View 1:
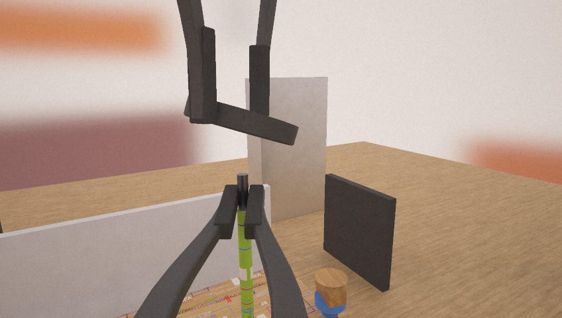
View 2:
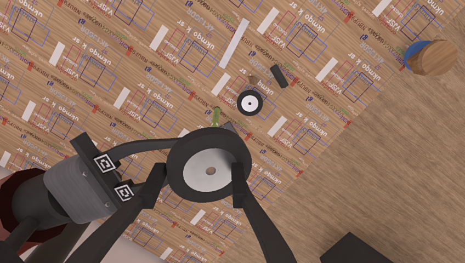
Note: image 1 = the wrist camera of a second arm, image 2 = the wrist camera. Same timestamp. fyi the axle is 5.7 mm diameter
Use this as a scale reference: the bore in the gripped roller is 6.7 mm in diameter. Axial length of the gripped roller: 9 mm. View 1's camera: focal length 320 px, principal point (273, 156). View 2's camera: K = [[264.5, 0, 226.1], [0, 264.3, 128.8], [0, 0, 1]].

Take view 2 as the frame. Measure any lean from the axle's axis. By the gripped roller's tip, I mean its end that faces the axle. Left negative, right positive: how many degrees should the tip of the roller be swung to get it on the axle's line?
15°

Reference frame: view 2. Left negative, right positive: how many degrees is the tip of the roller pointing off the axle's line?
-15°

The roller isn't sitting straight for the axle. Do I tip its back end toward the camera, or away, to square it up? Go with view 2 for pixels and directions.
Toward

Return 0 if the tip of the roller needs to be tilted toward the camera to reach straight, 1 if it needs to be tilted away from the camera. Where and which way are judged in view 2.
1
